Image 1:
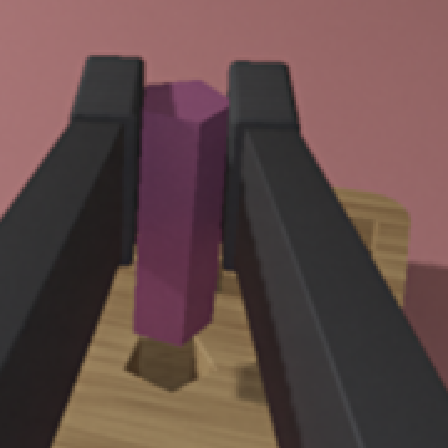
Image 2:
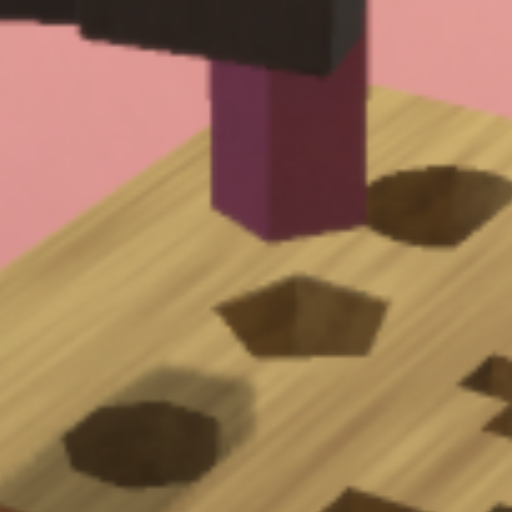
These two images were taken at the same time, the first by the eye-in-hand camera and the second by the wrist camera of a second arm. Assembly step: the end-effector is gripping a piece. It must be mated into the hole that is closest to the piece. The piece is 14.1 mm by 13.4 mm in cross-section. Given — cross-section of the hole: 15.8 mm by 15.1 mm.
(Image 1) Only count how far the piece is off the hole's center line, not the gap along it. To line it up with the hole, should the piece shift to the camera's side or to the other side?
the other side
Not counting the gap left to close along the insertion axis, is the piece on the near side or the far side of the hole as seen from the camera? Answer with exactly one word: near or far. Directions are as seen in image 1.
near
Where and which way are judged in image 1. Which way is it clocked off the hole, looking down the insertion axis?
Counterclockwise
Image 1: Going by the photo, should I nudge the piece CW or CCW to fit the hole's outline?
Nudge it 13° CW.
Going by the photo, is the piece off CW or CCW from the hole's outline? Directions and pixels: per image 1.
It's off 13° CCW.
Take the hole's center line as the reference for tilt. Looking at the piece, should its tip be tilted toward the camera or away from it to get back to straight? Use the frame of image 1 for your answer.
toward
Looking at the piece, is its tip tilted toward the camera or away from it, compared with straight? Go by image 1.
away
